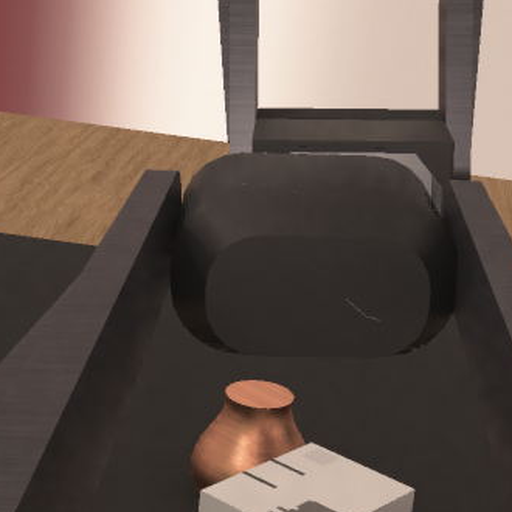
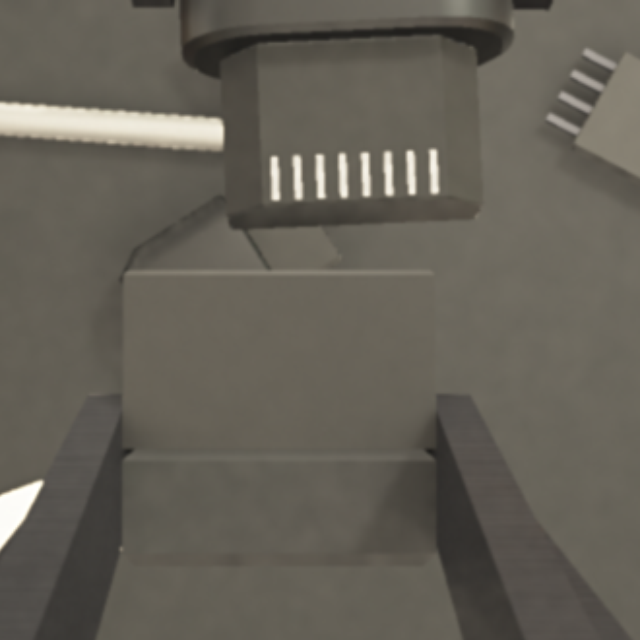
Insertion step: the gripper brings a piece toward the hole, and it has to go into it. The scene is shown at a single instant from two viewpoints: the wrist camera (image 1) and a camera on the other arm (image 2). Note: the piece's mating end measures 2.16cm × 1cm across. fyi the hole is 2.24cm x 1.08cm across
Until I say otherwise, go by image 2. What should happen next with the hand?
Tilt the piece's rear end 2 degrees right, pivoting on its tip. Move the piece 6.4 mm left and 1.3 mm away from the camera. Then push it straight in.
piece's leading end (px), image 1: (301, 193)
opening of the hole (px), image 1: (352, 194)
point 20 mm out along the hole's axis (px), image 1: (358, 237)
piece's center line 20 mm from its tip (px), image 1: (308, 237)
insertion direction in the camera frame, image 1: [-0.01, -0.26, 0.96]
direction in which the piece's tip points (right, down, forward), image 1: [-0.05, -0.26, 0.96]
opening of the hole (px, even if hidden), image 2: (279, 282)
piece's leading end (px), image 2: (354, 214)
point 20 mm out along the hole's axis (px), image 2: (279, 50)
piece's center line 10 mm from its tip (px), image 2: (349, 97)
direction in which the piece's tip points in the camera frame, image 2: [0.04, 1.00, -0.05]
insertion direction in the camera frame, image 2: [0.00, 1.00, -0.05]
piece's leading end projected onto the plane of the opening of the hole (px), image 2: (354, 279)
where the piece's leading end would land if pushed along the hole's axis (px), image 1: (302, 183)
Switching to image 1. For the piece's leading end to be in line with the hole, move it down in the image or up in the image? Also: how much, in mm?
1.5 mm down
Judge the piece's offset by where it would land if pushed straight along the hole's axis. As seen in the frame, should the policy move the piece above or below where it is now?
Below
